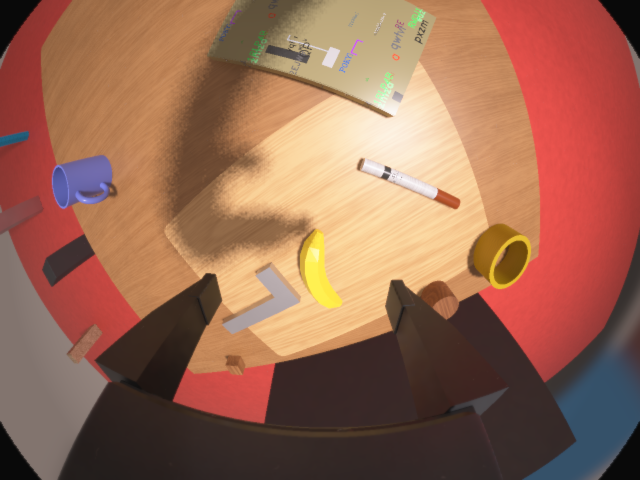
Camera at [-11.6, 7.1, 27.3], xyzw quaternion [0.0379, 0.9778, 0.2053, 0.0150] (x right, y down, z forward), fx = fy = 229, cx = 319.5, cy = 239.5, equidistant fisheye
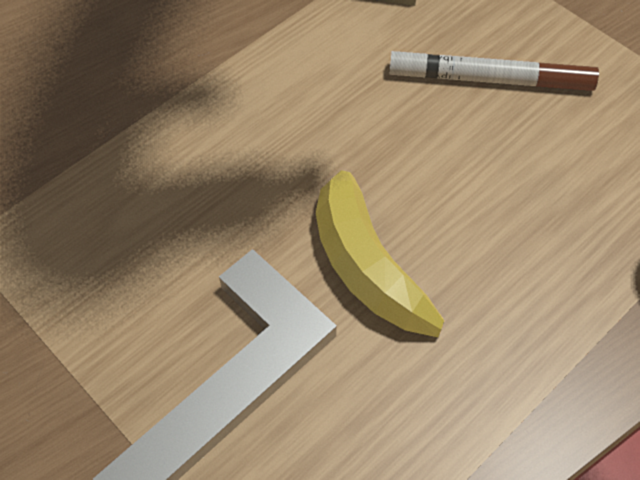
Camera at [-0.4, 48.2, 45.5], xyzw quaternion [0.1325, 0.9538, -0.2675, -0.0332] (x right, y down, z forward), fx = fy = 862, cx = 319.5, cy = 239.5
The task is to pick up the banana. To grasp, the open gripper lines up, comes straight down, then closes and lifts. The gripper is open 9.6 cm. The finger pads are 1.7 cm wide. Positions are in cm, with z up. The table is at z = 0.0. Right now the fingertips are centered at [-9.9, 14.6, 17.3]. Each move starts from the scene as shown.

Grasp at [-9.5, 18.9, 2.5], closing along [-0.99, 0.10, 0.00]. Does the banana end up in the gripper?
No

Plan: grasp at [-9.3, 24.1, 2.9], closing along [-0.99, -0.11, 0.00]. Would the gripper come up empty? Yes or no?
Yes

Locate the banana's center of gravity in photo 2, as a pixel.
[365, 252]

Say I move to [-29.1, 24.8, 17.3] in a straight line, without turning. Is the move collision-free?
Yes.
